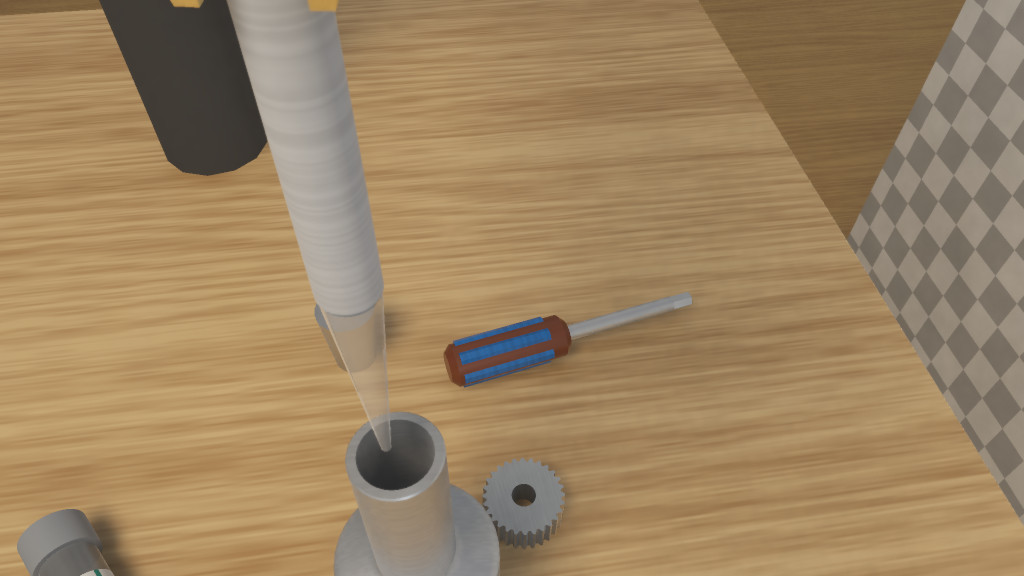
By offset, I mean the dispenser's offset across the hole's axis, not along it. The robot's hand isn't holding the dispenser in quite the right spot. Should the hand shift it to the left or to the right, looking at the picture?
It should shift it to the right.
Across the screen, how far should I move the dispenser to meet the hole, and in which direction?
1.7 mm to the right
